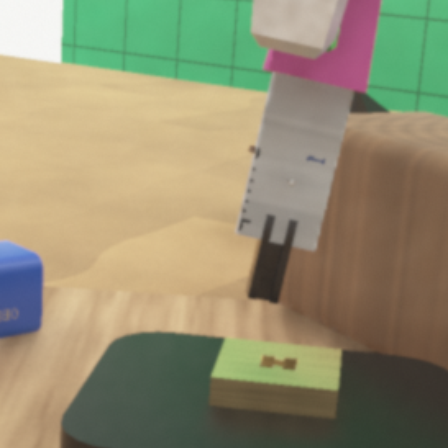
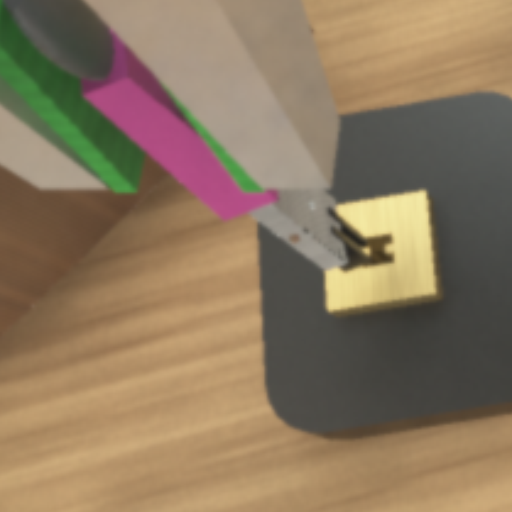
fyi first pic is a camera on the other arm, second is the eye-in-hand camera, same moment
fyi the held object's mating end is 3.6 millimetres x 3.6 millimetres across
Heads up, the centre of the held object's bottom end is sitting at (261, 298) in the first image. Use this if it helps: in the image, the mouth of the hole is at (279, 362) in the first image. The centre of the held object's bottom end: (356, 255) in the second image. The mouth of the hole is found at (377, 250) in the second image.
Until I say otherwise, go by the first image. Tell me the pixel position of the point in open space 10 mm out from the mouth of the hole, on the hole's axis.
(286, 281)
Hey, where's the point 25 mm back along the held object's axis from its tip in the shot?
(312, 86)
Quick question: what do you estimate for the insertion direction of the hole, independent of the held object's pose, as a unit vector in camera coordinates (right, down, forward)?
[-0.07, 0.95, 0.29]
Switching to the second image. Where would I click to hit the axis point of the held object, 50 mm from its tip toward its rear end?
(91, 41)
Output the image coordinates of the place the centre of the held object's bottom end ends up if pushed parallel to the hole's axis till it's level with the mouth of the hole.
(374, 270)
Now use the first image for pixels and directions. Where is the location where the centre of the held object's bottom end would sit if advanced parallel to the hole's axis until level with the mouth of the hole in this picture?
(256, 358)
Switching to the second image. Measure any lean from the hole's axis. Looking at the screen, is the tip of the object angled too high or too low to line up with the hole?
Too low
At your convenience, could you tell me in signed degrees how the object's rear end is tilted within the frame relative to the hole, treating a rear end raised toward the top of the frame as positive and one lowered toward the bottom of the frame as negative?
+6.9°
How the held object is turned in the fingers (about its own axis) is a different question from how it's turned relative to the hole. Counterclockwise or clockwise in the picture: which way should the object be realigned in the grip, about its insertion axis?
clockwise
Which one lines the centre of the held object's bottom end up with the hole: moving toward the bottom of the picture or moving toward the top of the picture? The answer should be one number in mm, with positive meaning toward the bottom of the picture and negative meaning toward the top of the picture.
-2.8
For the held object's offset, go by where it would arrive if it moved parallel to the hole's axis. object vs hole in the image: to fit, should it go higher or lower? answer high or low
high
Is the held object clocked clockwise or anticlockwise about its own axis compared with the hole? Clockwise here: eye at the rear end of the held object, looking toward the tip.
anticlockwise
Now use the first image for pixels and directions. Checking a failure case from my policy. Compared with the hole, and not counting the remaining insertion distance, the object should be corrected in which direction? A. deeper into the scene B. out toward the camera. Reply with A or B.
B
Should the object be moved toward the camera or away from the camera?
toward the camera
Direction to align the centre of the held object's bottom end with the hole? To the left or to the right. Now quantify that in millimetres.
right, 2.7 mm
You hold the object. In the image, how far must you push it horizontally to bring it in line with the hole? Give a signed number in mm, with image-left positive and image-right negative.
-2.7 mm
